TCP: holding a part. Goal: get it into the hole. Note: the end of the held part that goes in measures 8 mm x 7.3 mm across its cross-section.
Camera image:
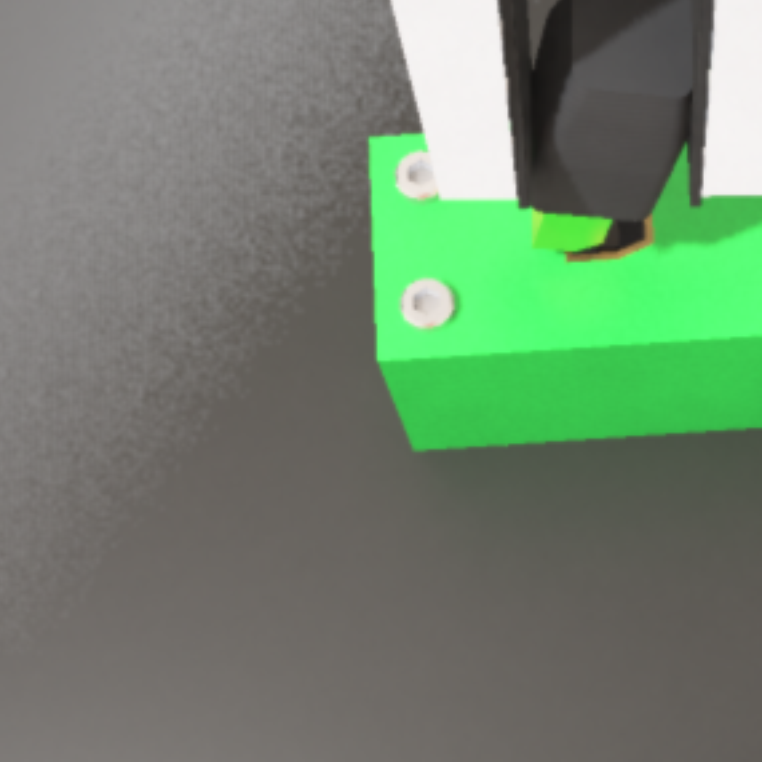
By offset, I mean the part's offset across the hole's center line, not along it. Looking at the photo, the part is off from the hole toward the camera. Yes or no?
Yes
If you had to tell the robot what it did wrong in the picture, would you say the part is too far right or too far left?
I'd say it's too far left.
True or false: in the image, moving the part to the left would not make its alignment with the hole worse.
False
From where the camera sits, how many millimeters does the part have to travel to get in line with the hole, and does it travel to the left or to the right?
4.2 mm, to the right
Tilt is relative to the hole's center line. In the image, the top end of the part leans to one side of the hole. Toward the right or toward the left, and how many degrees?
Toward the right, 12°
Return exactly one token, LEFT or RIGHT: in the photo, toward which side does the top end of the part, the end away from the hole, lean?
RIGHT
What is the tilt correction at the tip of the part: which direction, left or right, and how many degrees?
Right, 12°
